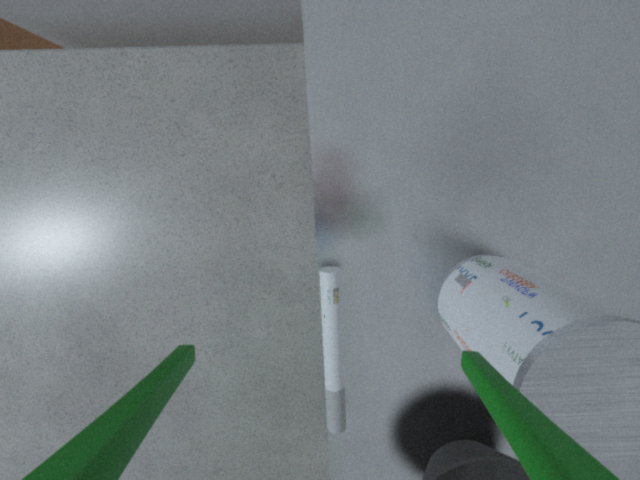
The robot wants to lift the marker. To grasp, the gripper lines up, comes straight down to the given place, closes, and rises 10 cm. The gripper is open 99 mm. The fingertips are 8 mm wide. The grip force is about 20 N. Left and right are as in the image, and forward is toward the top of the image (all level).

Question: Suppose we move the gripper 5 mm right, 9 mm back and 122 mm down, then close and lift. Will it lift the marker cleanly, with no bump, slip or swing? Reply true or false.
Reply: true

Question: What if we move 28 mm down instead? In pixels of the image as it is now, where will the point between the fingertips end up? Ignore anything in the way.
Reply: (327, 320)

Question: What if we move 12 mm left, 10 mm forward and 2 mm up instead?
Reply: (293, 332)

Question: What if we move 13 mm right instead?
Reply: (360, 356)

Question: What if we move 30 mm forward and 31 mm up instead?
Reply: (326, 318)
